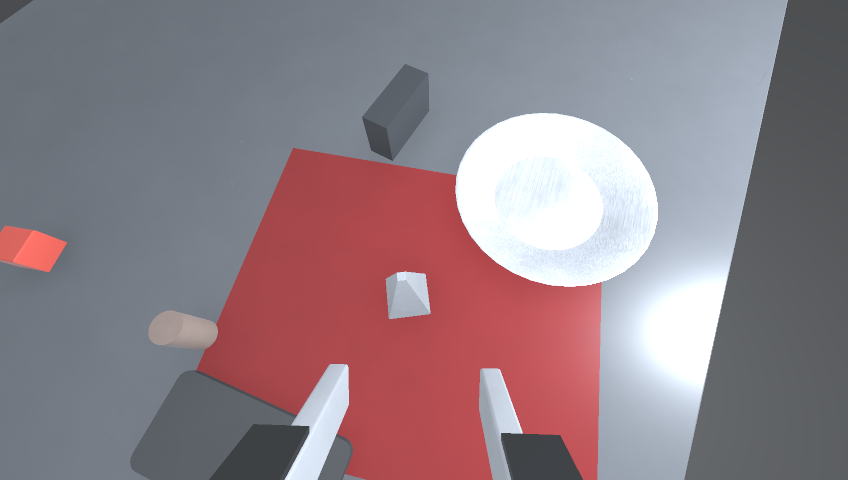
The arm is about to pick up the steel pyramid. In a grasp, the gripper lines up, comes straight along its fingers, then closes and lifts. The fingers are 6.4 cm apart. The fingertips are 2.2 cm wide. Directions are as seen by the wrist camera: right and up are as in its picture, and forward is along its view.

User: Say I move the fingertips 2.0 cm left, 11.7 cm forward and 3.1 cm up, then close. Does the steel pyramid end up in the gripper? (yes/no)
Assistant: yes
